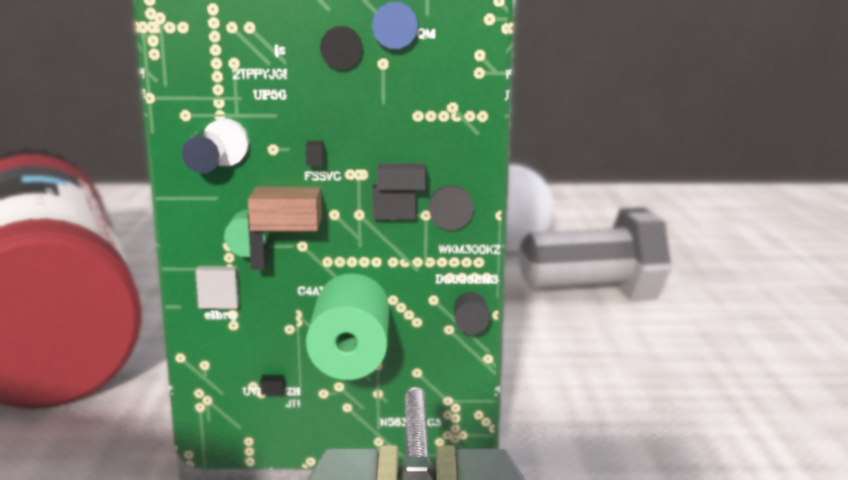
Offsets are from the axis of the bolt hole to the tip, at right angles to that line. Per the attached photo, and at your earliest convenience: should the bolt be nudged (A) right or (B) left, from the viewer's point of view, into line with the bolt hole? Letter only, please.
B
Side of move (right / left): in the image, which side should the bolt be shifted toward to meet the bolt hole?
Left
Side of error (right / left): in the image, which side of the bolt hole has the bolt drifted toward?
Right
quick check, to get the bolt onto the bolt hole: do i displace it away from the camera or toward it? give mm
toward the camera, 2.4 mm
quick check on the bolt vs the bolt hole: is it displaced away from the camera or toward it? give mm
away from the camera, 2.4 mm
